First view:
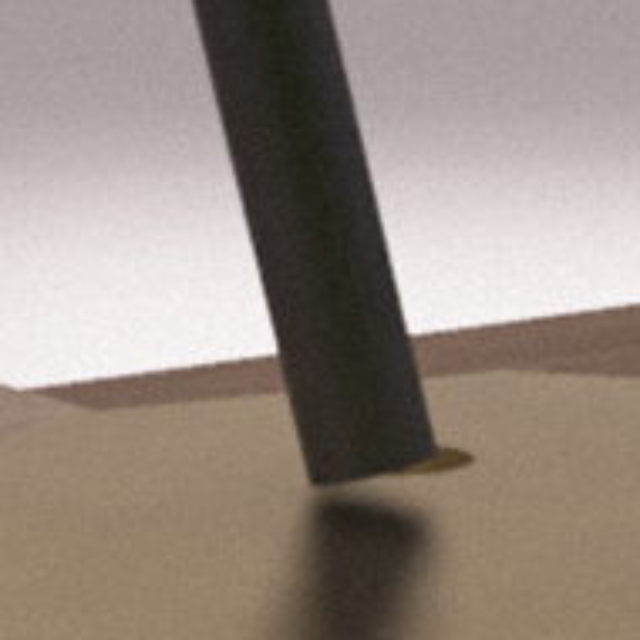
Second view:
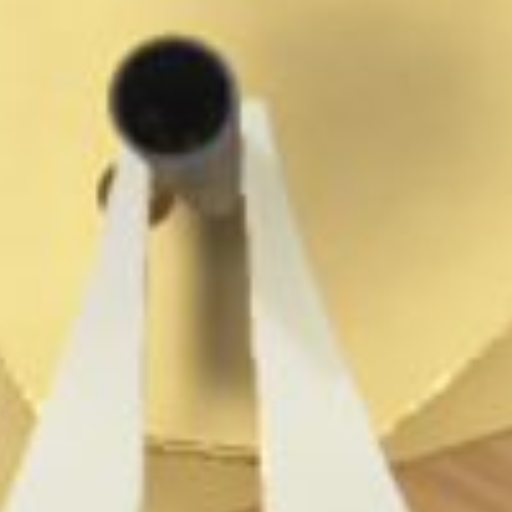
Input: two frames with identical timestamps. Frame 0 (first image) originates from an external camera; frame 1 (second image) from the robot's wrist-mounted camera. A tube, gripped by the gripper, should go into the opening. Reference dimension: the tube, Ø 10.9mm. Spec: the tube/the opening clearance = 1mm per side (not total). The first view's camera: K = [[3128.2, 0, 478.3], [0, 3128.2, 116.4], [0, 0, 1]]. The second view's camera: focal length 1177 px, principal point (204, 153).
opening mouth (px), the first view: (399, 459)
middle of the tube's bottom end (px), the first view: (373, 467)
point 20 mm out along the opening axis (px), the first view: (396, 227)
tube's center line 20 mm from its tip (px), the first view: (315, 230)
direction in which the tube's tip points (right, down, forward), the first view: [0.23, 0.97, 0.05]
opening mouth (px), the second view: (137, 192)
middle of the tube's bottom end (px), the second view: (211, 182)
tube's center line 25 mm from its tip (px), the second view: (204, 169)
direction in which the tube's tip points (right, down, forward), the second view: [0.04, 0.10, 0.99]
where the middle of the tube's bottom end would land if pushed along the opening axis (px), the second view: (211, 186)
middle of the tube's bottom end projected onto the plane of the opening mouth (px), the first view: (373, 490)

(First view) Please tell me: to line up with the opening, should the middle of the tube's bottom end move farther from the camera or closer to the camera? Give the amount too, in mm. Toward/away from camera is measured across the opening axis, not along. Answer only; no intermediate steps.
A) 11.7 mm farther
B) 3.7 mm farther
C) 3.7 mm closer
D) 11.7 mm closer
A

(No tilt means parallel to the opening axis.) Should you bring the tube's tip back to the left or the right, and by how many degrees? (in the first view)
The left, 13°

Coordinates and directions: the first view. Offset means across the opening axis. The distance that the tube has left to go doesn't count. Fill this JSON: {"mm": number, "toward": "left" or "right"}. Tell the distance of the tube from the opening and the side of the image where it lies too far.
{"mm": 2.2, "toward": "left"}

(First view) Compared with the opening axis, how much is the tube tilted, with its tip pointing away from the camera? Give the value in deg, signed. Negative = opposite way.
-4

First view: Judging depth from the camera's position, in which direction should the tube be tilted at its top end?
Toward the camera's position
